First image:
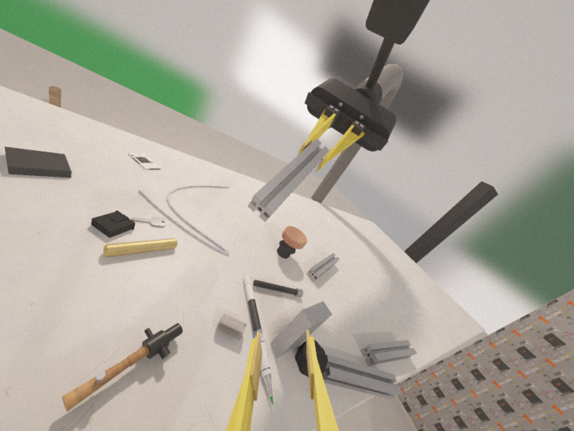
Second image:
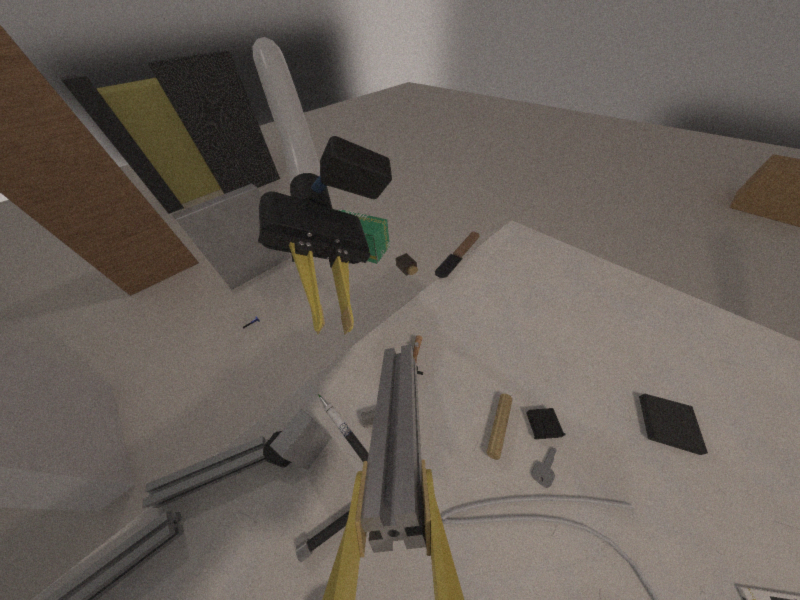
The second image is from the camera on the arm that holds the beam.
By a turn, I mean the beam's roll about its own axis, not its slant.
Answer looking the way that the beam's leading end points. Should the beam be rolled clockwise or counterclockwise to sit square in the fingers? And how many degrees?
clockwise, 11 degrees
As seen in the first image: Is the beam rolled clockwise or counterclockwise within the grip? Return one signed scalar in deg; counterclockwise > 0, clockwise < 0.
-11
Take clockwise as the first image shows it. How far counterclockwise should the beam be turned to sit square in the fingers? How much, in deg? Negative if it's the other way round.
11
